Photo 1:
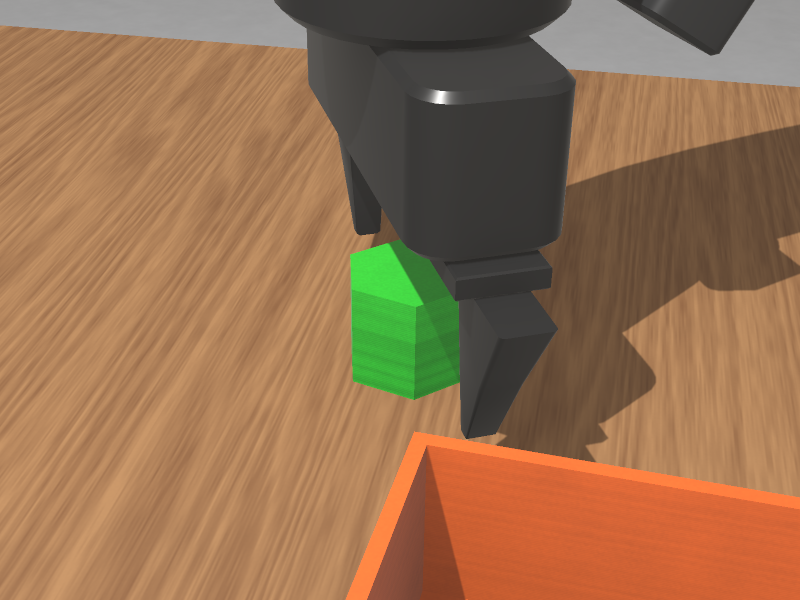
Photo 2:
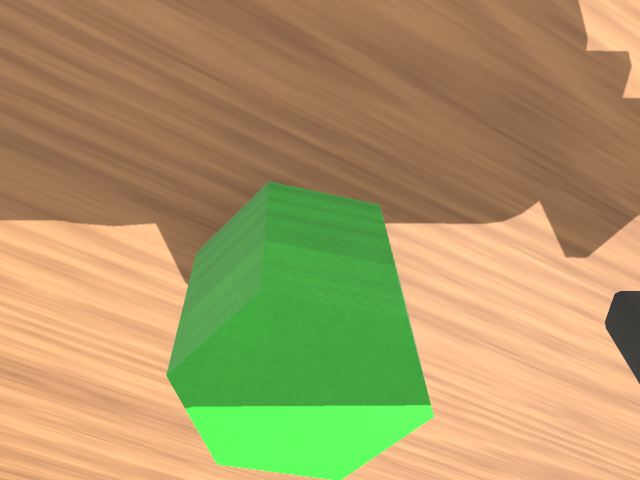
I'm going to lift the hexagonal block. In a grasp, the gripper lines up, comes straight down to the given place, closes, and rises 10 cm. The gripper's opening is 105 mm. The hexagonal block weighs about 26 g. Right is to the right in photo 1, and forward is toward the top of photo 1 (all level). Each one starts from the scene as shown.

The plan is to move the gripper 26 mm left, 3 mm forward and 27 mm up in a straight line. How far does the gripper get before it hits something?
All the way

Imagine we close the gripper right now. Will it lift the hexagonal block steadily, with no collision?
Yes.

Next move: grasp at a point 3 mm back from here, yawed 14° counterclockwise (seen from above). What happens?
It's held firmly, and lifts cleanly.

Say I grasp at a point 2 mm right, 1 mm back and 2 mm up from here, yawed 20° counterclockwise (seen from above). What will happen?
It's held firmly, and lifts cleanly.

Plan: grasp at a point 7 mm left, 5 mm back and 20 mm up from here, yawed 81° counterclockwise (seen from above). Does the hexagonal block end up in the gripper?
No.

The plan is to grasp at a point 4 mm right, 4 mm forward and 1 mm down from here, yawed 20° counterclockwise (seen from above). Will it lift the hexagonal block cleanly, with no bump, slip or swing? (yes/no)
yes
